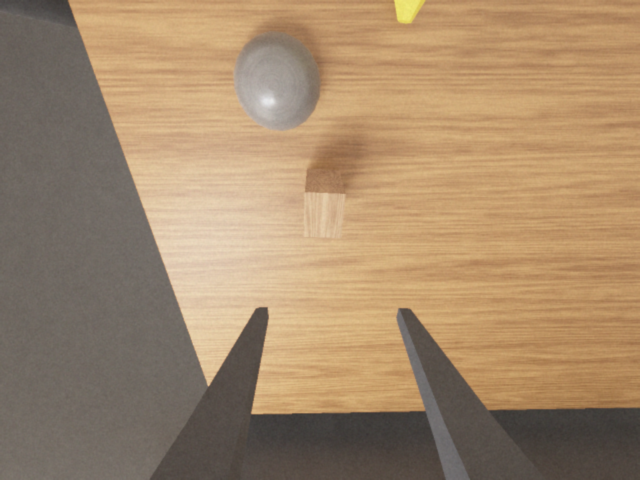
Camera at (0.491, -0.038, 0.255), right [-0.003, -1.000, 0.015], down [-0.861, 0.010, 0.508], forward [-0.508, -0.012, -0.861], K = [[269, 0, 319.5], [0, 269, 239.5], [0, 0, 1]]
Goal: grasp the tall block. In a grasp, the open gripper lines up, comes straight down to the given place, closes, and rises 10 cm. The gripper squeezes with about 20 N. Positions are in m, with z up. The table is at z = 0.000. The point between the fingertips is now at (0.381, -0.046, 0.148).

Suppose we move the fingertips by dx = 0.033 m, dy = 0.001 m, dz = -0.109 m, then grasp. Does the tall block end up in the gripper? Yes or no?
Yes
